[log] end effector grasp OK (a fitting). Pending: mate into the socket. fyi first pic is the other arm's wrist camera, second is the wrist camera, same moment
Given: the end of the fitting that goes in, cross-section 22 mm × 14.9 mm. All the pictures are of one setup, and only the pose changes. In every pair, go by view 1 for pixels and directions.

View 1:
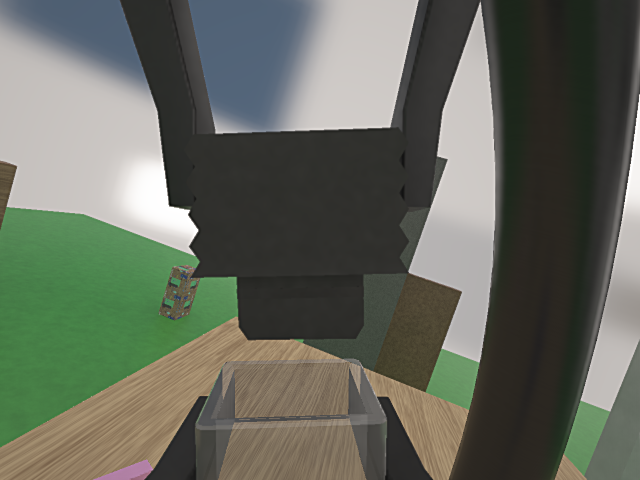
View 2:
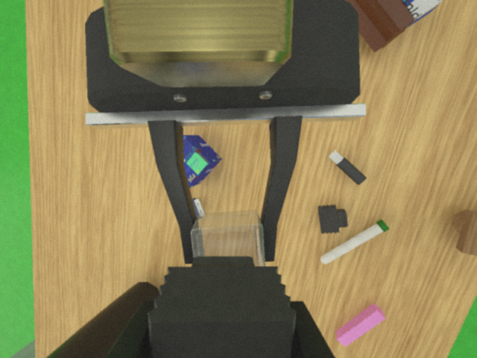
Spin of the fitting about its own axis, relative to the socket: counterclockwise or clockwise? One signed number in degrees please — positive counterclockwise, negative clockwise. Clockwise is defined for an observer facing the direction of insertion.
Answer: -5
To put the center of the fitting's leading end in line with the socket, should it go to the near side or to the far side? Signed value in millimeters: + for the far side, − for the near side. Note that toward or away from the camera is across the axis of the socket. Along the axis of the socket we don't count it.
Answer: -2.6
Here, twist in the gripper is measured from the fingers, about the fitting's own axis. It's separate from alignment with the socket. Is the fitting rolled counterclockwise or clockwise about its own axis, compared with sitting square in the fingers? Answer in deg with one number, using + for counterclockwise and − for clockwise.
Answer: -1
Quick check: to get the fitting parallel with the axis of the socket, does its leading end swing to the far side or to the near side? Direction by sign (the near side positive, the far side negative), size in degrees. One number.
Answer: -1
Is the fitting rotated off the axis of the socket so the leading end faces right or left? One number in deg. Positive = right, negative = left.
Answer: +2
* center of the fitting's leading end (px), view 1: [303, 327]
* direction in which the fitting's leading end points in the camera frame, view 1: [0.03, 1.00, 0.07]

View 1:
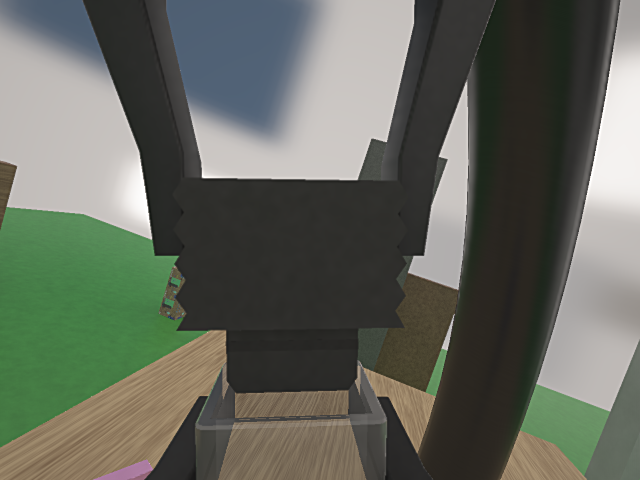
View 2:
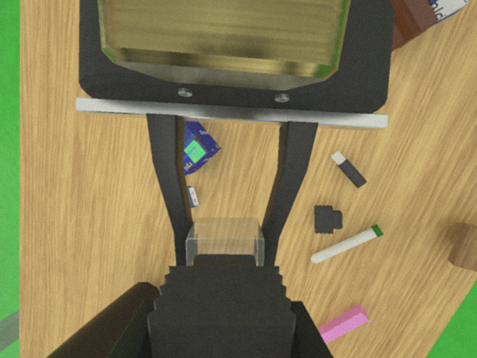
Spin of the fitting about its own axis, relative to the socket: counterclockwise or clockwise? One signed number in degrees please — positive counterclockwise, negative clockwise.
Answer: 0
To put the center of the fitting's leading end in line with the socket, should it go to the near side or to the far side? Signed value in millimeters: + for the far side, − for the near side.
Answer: 0.0
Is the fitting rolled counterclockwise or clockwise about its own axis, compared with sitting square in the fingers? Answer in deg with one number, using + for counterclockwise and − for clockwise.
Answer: 0
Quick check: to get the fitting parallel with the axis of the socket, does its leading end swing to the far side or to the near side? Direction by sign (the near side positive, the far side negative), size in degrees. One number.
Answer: 0
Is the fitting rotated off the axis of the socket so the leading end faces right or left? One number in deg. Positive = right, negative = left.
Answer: 0
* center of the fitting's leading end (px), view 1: [292, 373]
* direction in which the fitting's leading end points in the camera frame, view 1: [-0.01, 1.00, 0.08]

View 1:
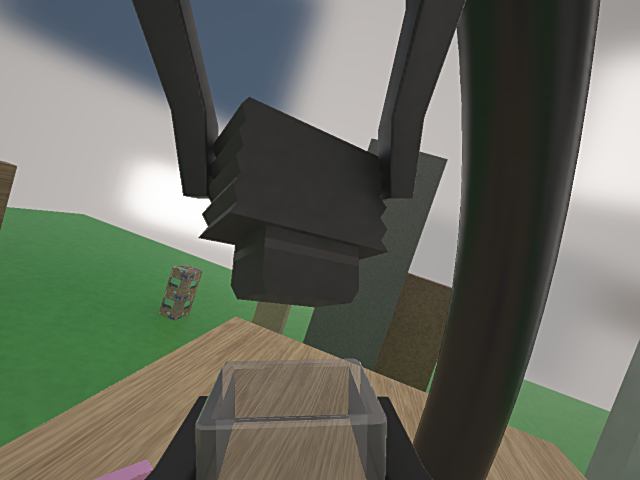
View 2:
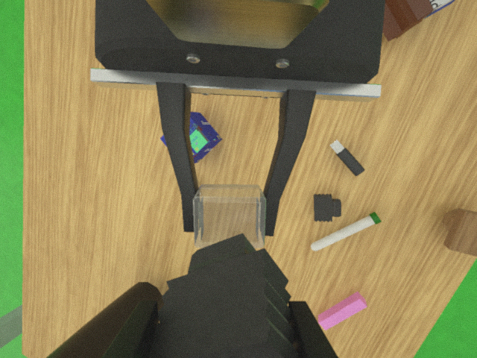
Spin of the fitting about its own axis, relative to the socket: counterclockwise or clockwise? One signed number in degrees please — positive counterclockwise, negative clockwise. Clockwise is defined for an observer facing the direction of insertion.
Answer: +30
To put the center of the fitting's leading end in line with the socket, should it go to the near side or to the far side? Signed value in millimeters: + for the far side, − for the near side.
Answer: -5.1
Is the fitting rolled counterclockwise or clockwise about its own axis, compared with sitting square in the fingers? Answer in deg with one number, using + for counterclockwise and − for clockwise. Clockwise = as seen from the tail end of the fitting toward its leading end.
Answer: +31
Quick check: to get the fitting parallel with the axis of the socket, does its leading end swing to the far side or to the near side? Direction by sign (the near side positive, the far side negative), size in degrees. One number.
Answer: -22
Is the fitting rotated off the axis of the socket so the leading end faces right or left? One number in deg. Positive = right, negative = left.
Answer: -3
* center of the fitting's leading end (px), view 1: [294, 301]
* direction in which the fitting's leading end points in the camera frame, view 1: [-0.03, 0.96, -0.29]

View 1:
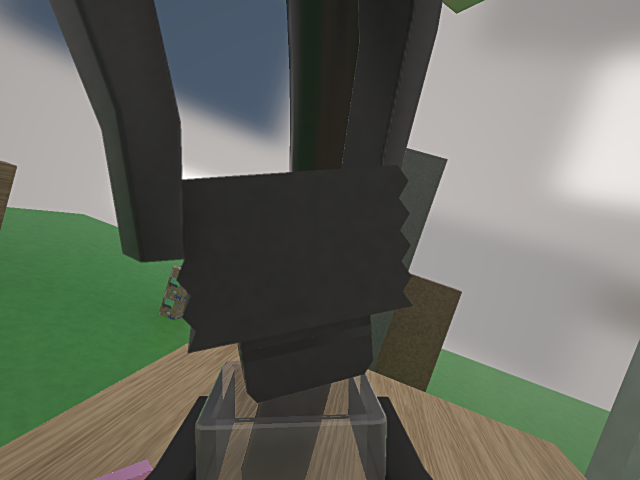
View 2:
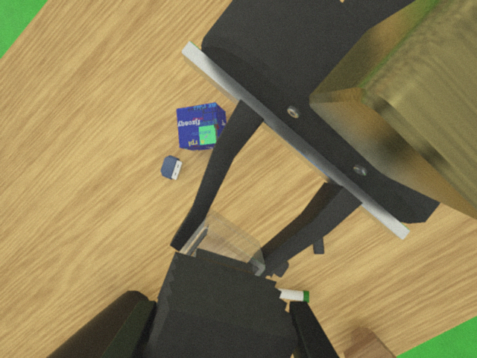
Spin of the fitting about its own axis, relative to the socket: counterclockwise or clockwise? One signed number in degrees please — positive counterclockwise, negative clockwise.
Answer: +14
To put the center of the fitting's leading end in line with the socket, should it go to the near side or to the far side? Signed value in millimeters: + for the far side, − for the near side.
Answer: +1.0
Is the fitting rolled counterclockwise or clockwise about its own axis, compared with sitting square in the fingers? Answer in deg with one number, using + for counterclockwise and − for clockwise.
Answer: -22
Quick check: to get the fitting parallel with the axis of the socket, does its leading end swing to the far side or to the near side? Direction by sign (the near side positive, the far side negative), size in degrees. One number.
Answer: +4
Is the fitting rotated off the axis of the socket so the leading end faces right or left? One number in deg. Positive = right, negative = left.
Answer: +5
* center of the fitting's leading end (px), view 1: [302, 369]
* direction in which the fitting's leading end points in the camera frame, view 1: [0.08, 0.98, 0.16]
